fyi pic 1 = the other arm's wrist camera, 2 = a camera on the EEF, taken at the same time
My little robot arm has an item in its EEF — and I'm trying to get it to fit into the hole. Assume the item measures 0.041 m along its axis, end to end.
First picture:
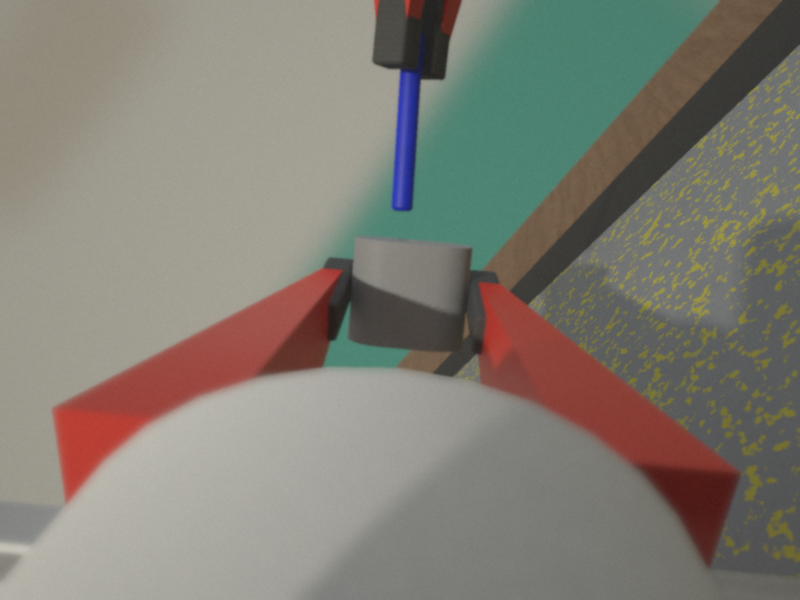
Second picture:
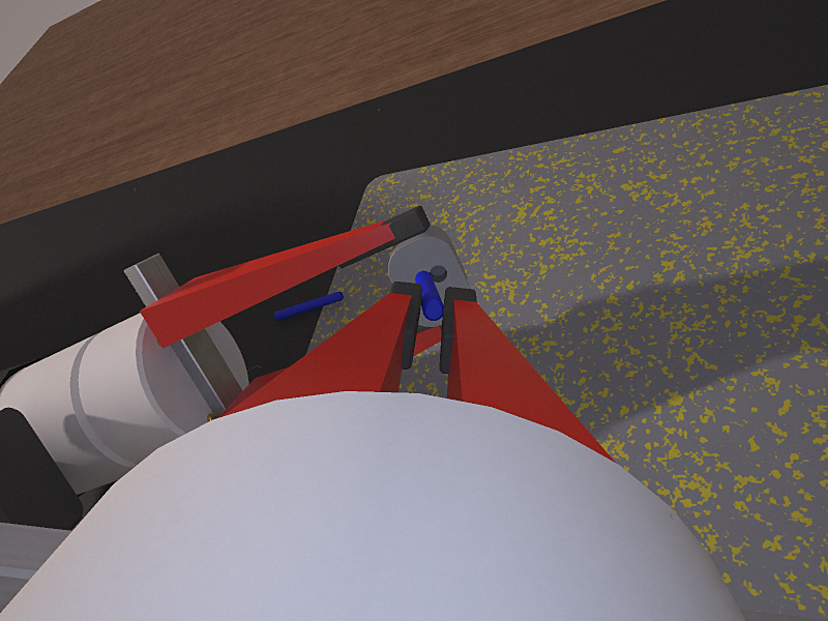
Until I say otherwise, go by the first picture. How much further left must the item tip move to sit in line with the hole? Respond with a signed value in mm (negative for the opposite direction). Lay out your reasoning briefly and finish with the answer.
Leading end at (401, 210), hole at (408, 240)
Gap along the axis ≈ 7.0 mm
Pushed straight in, it lands at (399, 240)
Its miss has a component of 8.9 px left
Scale that way ≈ 4.15 px/mm
Offset = 8.9 / 4.15 = 2.1 mm
Answer: -2.1
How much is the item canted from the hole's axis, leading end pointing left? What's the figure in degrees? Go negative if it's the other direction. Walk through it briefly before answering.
Leading end at (401, 210)
30 mm back along its center line: (410, 81)
If it were straight, that would be at (413, 78)
The difference has a component of 3.0 px left
At about 4.34 px/mm, that's 3.0 / 4.34 = 0.7 mm
Its rear end leans asin(0.7 / 30) = 1° that way, so its leading end points right
Answer: -1
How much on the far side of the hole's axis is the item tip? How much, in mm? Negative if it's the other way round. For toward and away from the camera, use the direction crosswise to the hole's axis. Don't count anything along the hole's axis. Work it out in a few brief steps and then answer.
The first picture: leading end at (401, 210), hole at (408, 240)
The second picture: leading end at (423, 278), hole at (438, 273)
Let g be the gap along the axis, d the offset away from the first picture's camera, and s the offset to the right in the first picture
s ≈ -2.1 mm
In the first picture it looks 6.8 mm out along the axis: 1.0 g + 0.04 d = 6.8
In the second picture it looks -4.5 mm across the axis (right is positive): 0.94 d + 0.34 s = -4.5
Solving: g = 7.0 mm, d = -4.0 mm
Answer: -4.0
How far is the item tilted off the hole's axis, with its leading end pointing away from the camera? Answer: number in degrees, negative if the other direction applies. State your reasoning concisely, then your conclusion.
If it were straight, the item would be seen about 90° from end-on
It's seen about 94° from end-on
Its rear end leans 94 - 90 = 4° away from the camera, so its leading end points towards the camera
Answer: -4
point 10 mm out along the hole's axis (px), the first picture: (411, 199)
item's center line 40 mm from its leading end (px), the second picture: (433, 310)
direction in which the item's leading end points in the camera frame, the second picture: [-0.04, -0.23, 0.97]
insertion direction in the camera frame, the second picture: [0.01, -0.28, 0.96]
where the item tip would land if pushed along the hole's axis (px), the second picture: (423, 273)
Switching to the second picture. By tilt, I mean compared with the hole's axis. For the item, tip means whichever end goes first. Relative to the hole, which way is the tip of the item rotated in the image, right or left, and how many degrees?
Left, 3 degrees
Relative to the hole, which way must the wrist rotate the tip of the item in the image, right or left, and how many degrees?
Right, 3 degrees
